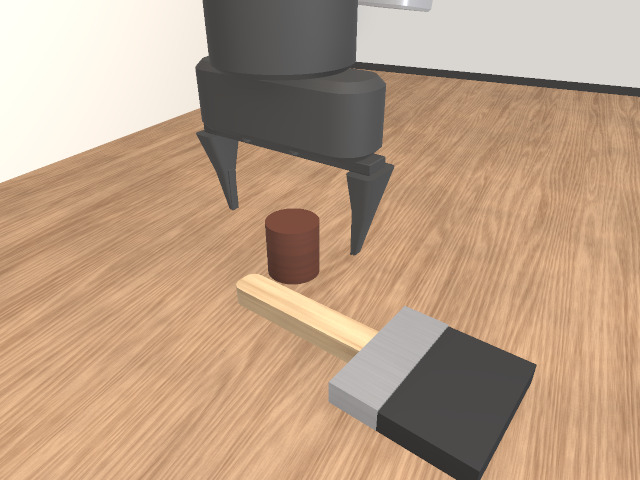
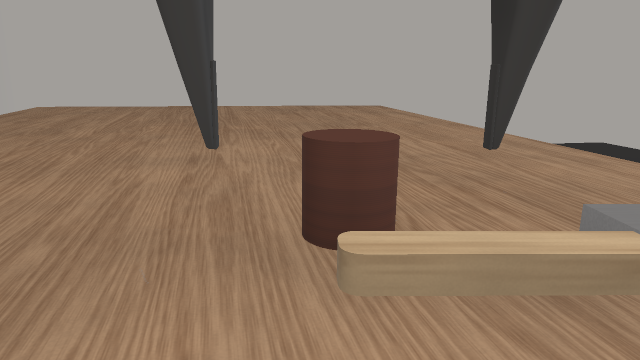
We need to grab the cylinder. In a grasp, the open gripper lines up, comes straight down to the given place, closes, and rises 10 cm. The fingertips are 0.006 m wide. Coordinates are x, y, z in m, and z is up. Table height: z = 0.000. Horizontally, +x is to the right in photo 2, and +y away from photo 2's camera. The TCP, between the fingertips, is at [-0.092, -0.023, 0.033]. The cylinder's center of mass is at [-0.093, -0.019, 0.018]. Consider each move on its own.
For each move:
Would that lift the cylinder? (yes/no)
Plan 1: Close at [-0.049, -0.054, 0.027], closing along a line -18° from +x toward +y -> no
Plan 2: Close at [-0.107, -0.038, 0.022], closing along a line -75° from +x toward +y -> no
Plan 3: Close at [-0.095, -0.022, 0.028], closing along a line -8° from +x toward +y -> yes
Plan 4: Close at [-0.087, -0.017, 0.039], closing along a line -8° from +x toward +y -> no
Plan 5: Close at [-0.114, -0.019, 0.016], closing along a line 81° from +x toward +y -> no
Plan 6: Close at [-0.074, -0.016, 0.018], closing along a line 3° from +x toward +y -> yes
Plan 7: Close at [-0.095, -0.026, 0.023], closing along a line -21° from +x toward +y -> yes
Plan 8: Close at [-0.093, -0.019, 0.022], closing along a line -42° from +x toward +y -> yes
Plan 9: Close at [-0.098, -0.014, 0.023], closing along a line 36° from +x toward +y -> yes
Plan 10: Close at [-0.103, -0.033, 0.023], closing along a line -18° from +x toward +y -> no
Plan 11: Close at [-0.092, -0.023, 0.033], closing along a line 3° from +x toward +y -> yes
